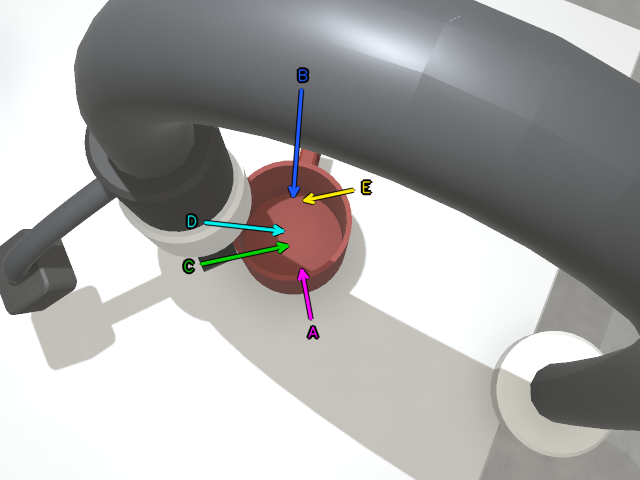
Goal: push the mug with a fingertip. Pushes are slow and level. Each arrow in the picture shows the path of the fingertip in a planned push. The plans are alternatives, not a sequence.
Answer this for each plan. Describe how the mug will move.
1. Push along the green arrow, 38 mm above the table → It slides, and turns counterclockwise by about 10° (seen from above).
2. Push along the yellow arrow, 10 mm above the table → It slides, and turns counterclockwise by about 10° (seen from above).
